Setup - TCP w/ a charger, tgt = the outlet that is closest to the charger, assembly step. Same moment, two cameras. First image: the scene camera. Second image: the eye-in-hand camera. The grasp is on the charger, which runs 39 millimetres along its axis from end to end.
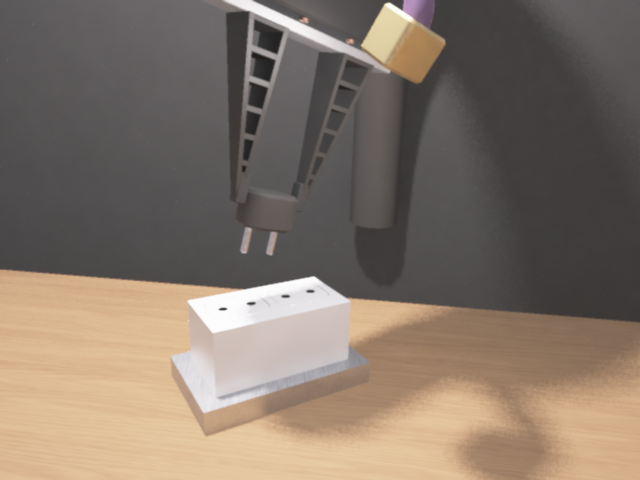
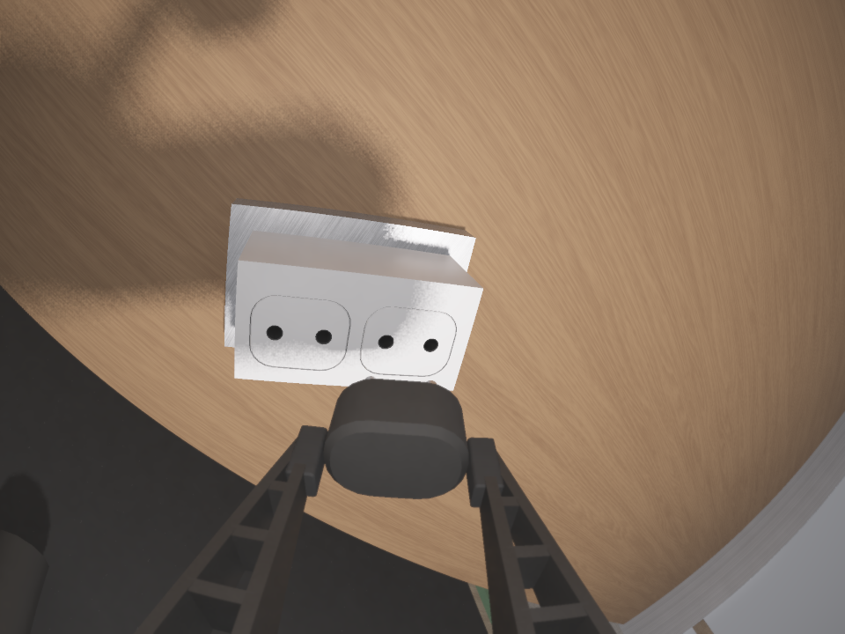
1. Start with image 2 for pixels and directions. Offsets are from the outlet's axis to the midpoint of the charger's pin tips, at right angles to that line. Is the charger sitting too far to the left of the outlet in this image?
Yes

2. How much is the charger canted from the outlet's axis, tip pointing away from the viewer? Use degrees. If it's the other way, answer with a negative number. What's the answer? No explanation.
8

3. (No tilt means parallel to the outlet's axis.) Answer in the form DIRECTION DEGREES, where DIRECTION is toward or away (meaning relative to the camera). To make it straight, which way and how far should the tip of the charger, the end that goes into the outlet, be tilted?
toward 8

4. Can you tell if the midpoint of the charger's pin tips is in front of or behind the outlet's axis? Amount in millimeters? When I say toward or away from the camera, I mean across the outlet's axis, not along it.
in front, 9.8 mm

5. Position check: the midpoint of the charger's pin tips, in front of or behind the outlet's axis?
in front

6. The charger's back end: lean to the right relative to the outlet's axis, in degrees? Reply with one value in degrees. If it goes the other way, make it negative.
-12

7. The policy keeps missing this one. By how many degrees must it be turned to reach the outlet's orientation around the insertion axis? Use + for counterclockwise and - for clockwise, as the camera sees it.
-8°

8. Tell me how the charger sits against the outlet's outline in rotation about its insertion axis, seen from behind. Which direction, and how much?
Counterclockwise, 8 degrees
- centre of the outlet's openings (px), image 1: (237, 306)
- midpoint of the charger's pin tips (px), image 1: (256, 252)
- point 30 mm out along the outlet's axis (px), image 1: (236, 261)
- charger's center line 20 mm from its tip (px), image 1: (263, 222)
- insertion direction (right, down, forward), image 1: [-0.03, 0.95, 0.31]
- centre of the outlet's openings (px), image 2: (408, 343)
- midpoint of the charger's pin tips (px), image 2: (400, 383)
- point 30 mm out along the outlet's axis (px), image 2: (428, 386)
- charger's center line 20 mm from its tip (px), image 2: (398, 421)
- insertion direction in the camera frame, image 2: [-0.25, -0.43, 0.87]
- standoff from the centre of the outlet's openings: 35.4 mm
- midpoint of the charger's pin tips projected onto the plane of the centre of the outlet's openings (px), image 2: (382, 331)
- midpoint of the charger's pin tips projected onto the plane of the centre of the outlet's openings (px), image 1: (257, 305)

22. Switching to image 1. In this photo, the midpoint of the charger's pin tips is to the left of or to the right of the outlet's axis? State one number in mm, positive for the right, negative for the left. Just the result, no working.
12.7

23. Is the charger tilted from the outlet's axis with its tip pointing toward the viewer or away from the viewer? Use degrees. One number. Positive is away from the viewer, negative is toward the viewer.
-5

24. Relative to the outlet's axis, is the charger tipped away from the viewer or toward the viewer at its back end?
away
